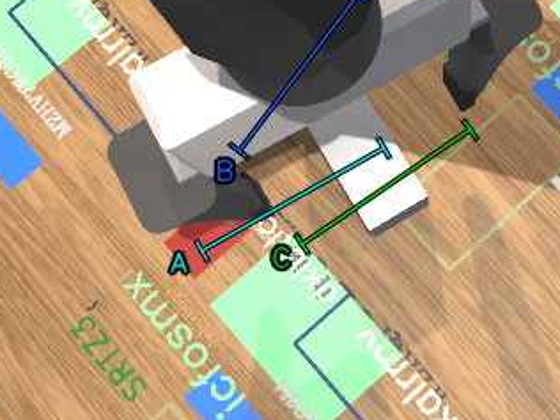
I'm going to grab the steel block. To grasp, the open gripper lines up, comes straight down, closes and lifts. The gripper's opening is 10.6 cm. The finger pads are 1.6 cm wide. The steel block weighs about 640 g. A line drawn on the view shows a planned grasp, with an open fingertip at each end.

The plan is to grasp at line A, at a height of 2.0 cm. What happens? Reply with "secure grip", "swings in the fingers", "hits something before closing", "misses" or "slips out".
hits something before closing
